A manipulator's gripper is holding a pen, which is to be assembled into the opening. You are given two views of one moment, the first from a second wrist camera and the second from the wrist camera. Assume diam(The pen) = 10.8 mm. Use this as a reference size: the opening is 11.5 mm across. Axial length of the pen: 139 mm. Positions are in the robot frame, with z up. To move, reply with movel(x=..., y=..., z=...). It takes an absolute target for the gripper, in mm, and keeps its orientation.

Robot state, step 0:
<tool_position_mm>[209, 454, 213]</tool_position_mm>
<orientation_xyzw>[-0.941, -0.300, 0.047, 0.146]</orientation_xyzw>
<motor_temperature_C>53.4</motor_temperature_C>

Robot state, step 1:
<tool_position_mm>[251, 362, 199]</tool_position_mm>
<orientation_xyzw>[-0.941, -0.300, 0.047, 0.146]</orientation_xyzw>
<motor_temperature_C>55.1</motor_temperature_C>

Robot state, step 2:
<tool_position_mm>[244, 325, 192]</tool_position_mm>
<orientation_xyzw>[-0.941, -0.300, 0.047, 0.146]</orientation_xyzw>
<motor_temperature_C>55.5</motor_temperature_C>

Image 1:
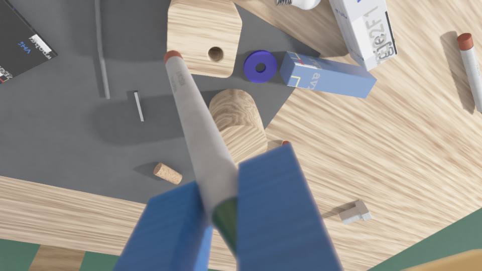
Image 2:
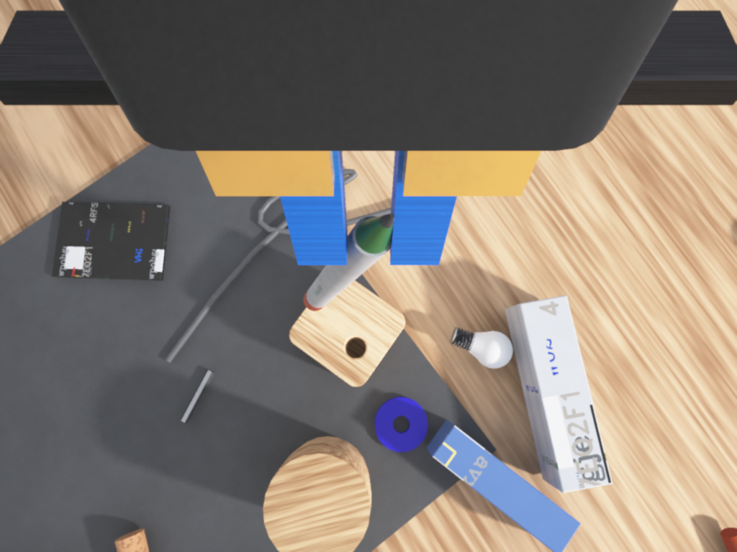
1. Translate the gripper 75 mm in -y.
movel(x=244, y=250, z=192)
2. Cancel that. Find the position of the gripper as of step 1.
[251, 362, 199]
